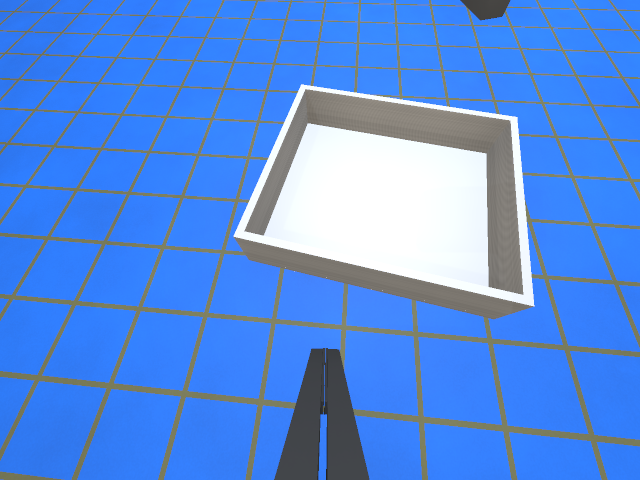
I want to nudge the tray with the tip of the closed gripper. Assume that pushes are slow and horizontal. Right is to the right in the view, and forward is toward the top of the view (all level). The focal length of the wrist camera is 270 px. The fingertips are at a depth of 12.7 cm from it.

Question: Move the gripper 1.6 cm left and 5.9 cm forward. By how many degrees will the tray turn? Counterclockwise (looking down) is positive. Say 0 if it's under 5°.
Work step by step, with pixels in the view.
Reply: The push goes from (325, 353) to (295, 240).
In the view, it goes mostly up.
The center of mass is at (383, 192).
The push's line passes left of the center of mass.
Pushing up, left of the center of mass, turns it clockwise.
Answer: -11
